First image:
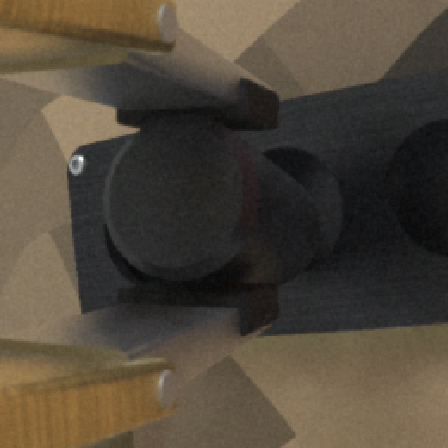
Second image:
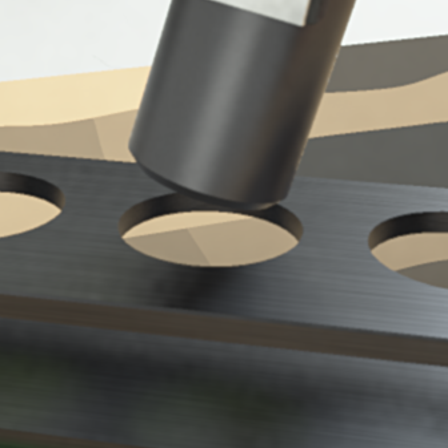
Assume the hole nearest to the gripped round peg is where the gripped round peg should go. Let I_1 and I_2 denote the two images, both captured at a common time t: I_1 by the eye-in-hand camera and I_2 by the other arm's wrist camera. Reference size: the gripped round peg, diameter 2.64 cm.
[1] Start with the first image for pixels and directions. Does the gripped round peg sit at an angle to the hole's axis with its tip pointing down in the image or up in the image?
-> Down
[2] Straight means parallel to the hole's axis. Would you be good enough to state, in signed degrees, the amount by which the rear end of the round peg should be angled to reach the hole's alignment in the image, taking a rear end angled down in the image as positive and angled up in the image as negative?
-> +7°
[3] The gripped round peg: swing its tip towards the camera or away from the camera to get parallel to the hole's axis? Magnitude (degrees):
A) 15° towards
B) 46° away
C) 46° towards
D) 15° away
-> A
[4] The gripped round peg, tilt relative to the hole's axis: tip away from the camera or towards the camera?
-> Away
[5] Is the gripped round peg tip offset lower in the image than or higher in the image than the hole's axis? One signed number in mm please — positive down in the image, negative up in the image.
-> 4
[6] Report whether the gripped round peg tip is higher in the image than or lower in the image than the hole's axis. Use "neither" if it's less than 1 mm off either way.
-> Lower
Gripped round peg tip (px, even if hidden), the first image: (264,230)
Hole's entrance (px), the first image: (283,211)
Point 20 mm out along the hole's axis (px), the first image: (240,211)
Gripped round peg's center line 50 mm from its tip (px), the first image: (188,200)
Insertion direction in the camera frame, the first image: [0.37, 0.00, 0.93]
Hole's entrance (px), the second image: (210,225)
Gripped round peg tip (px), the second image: (204,178)
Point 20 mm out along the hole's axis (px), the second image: (213,109)
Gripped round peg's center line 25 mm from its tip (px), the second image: (253,28)
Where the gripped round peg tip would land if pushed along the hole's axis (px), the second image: (203,235)
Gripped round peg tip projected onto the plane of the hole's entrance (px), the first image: (284,229)
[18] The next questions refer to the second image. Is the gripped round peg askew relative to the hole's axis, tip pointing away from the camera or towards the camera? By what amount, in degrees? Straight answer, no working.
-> Towards, 3°
